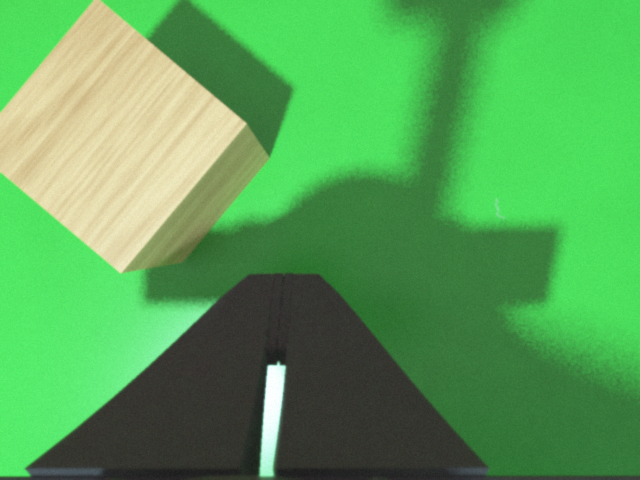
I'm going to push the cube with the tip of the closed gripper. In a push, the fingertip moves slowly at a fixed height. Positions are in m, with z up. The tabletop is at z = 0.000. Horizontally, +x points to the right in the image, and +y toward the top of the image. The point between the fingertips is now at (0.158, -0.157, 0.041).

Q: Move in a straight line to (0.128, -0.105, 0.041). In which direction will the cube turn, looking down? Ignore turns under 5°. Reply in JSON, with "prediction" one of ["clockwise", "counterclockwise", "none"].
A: {"prediction": "counterclockwise"}
